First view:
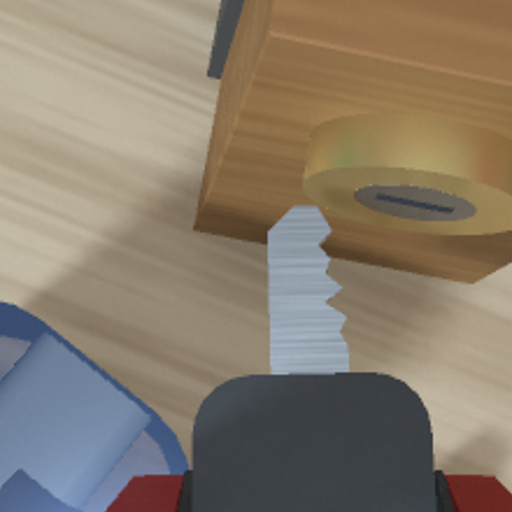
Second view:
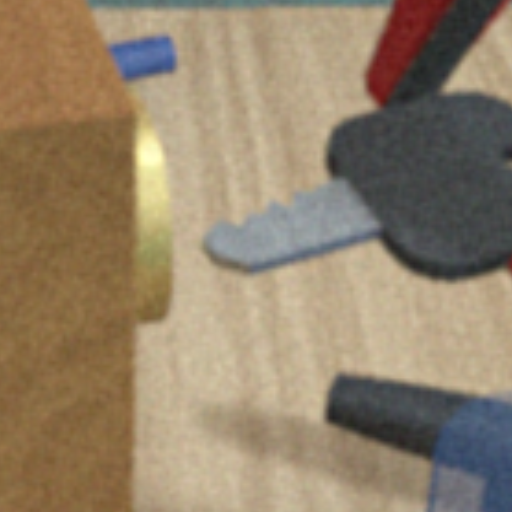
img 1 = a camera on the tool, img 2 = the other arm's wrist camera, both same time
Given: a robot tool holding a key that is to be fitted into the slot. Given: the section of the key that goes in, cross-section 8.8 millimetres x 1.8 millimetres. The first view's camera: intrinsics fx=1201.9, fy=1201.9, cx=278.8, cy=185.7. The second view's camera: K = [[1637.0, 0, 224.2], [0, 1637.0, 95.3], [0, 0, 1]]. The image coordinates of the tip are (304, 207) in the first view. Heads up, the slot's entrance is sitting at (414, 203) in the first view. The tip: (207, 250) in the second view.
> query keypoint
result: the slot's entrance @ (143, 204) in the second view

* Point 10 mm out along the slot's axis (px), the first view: (403, 284)
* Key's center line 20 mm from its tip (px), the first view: (310, 381)
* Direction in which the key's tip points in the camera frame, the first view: [-0.02, -0.97, 0.25]
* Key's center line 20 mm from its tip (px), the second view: (366, 206)
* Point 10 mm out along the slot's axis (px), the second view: (227, 192)
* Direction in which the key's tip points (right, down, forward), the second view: [-0.89, 0.21, -0.40]
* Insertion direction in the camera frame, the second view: [-0.96, 0.11, -0.26]
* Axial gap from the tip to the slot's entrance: 4 mm
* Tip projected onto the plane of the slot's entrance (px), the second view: (173, 255)
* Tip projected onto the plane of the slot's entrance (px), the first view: (309, 176)

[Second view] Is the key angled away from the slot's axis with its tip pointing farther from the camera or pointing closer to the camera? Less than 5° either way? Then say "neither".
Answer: Closer

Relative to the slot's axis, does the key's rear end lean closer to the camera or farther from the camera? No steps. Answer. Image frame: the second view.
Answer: Farther

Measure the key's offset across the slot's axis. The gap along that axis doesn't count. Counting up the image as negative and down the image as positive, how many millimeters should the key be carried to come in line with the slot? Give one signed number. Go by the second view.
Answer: -6 mm

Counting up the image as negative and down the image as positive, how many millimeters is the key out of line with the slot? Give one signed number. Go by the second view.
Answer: +6 mm

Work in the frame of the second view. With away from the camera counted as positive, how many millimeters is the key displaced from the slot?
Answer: -12 mm

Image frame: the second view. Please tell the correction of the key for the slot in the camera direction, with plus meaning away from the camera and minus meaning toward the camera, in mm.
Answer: +12 mm

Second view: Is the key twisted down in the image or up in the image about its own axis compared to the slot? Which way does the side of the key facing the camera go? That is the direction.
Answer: Down

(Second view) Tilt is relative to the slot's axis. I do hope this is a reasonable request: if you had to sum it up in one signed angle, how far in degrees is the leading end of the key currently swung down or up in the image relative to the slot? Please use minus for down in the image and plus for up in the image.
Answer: -7°

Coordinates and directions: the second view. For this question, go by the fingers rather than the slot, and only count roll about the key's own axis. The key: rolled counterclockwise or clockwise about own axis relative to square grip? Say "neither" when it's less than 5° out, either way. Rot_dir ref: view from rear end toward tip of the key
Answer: neither

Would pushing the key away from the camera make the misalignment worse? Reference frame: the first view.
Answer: No
